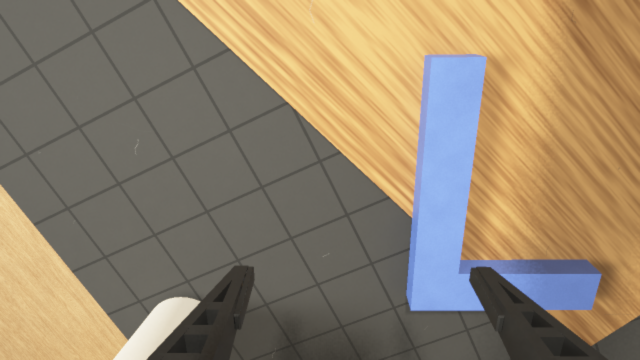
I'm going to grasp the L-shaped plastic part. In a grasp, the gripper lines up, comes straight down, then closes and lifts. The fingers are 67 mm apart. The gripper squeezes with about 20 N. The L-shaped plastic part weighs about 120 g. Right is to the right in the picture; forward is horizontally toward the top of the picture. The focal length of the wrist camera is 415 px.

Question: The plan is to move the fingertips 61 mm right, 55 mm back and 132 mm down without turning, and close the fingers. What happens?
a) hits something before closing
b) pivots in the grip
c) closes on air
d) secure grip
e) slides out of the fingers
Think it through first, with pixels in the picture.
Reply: Open fingertips: [385, 227] and [488, 227]
Their height above the table: 7 mm
Way in: clear.
The fingers overlap it by 10 mm from their tips.
Width at the pads: 29 mm
Once gripped, the pads press on it head-on.
Weight: about 120 g
Center of mass: [470, 228], 21 mm horizontally from the middle of where it's gripped
The pads can hold that.
Answer: d

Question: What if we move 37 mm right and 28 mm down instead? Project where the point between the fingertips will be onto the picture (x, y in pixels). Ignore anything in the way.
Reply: [455, 231]

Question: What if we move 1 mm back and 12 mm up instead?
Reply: [364, 300]

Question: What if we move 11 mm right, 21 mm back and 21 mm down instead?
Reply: [385, 289]

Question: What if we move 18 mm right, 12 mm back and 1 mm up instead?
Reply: [417, 308]
